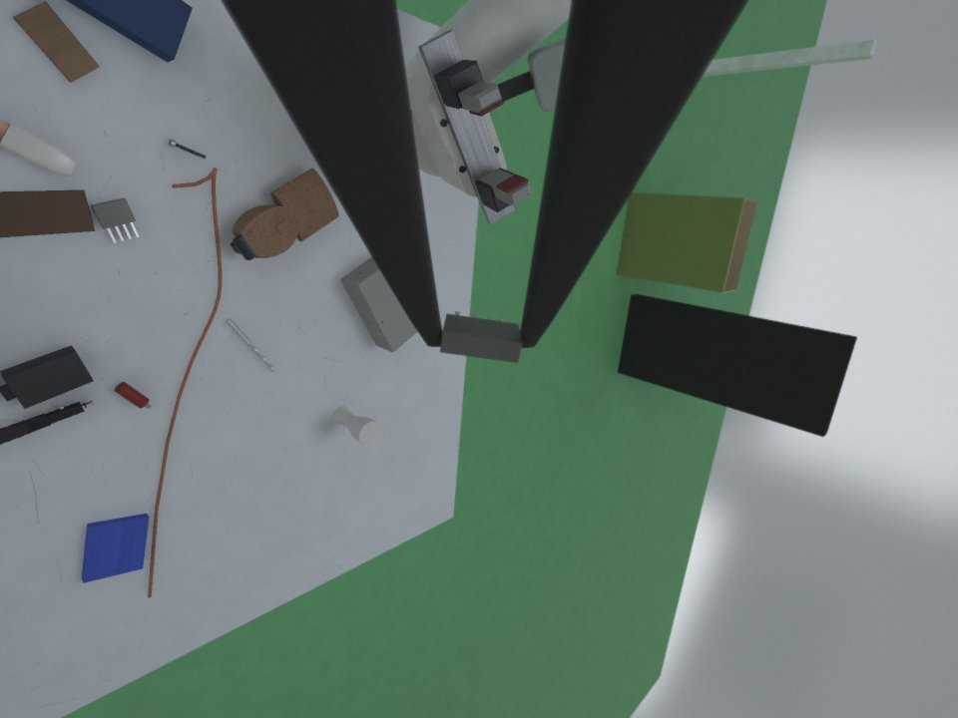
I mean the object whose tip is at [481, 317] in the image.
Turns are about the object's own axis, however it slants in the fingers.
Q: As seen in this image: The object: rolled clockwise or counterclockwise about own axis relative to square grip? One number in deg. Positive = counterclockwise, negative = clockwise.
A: -8
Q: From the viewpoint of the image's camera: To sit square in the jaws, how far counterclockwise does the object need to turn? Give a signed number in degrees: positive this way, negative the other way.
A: 8
